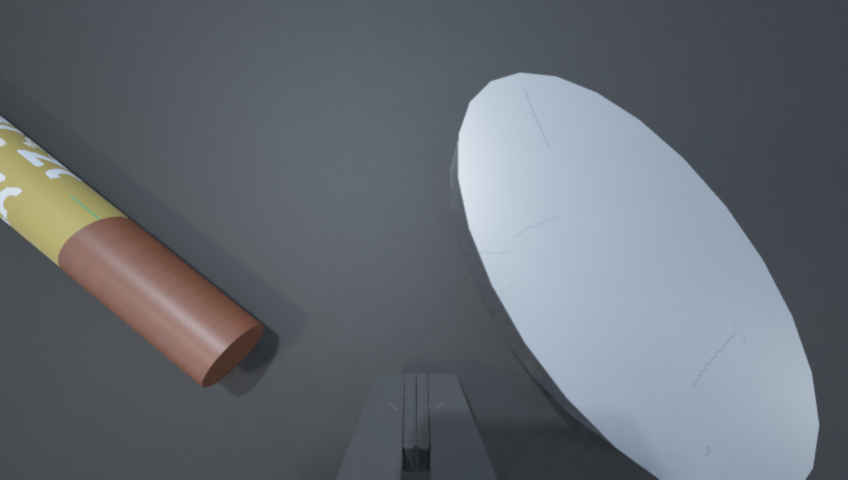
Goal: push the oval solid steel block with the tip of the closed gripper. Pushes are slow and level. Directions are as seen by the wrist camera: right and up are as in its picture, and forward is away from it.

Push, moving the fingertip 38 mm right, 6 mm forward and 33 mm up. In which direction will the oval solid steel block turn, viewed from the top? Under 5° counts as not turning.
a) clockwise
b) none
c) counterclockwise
a

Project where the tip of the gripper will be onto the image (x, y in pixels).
[575, 234]
